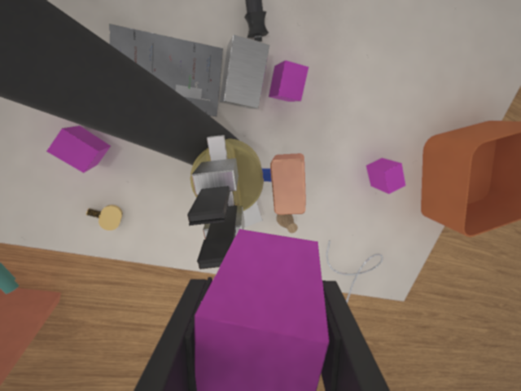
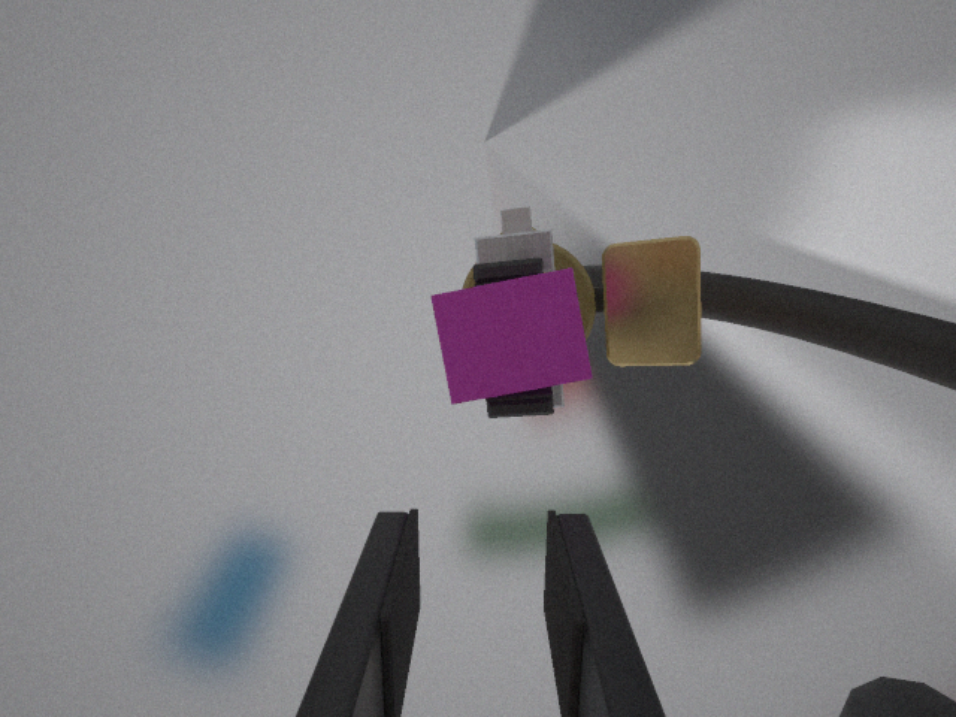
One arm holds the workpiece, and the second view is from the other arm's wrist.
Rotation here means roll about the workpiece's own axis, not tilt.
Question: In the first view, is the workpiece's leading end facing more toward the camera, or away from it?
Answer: Away
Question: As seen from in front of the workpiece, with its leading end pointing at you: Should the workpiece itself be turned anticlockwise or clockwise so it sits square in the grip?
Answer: Clockwise
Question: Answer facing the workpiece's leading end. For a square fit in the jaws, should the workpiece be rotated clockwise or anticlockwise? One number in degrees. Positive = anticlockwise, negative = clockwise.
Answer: -5
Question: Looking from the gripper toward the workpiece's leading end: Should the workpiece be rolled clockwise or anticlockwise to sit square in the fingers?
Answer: Anticlockwise
